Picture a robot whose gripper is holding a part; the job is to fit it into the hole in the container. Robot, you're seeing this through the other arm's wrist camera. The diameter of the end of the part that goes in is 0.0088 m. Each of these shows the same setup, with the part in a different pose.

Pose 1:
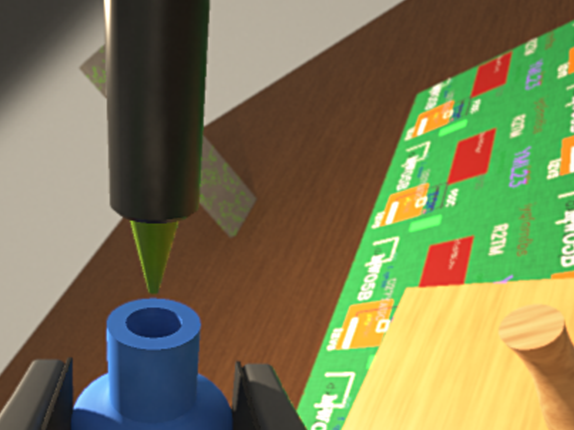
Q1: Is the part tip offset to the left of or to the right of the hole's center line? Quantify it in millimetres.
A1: left, 0.1 mm

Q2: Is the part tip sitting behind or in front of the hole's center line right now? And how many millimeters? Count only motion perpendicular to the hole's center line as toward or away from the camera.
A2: in front, 0.2 mm

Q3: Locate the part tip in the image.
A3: (153, 291)

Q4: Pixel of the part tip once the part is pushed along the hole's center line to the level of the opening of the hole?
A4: (153, 322)

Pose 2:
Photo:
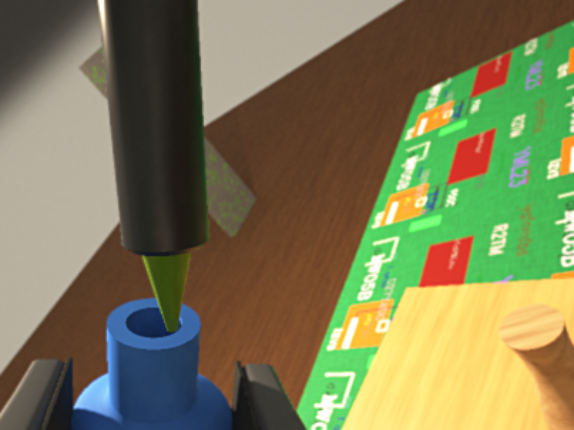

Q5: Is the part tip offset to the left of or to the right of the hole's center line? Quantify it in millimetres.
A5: right, 3.3 mm

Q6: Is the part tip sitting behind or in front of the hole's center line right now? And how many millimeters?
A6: in front, 3.7 mm

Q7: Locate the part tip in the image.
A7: (172, 330)

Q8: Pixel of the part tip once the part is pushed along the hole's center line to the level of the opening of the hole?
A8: (172, 333)

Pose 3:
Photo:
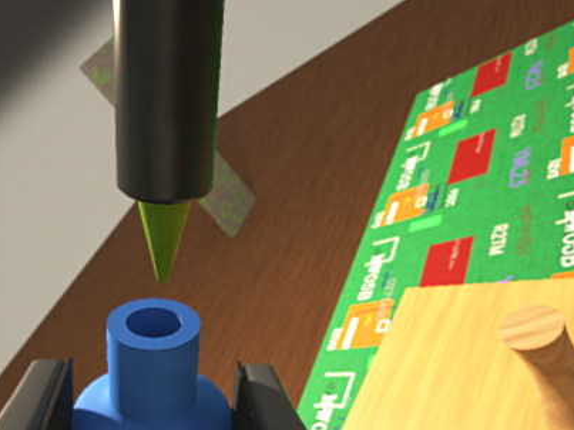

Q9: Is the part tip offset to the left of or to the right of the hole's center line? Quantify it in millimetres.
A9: right, 1.4 mm

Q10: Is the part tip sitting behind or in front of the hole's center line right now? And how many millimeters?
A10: in front, 4.4 mm

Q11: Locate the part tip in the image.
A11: (162, 280)

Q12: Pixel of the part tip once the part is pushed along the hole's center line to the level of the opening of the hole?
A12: (161, 335)

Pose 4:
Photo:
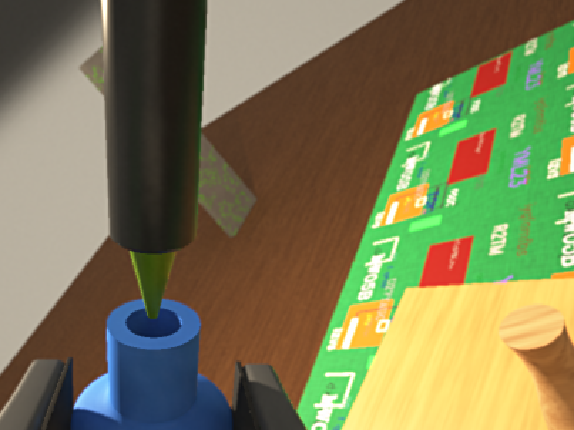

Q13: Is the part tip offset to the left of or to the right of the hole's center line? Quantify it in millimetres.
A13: left, 0.2 mm

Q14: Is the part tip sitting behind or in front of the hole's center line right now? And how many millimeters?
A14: in front, 0.4 mm

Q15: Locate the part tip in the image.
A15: (152, 316)

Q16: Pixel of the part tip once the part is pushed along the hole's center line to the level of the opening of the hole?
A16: (152, 323)
